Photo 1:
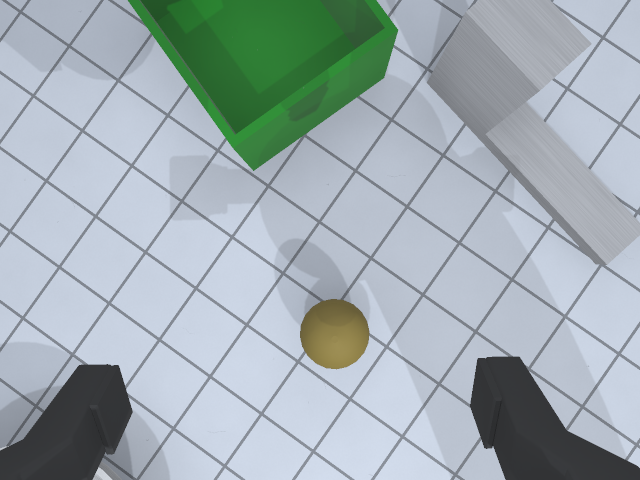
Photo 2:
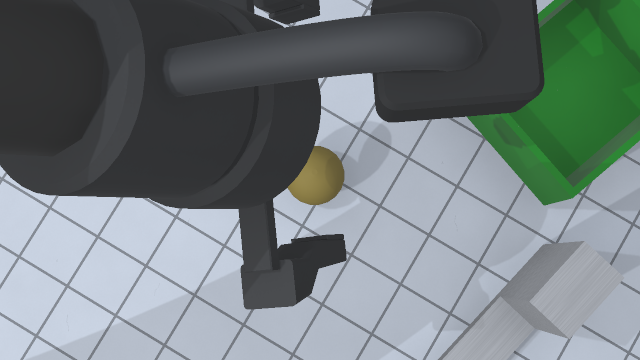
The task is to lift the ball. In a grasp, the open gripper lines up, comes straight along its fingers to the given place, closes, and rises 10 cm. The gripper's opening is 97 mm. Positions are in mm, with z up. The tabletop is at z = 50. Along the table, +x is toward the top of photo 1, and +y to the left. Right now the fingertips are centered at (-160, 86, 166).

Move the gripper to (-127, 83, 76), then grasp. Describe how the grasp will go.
The fingers miss it, and close on air.

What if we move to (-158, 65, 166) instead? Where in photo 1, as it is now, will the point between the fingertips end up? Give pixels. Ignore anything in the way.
(373, 381)

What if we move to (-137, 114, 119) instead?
(233, 293)
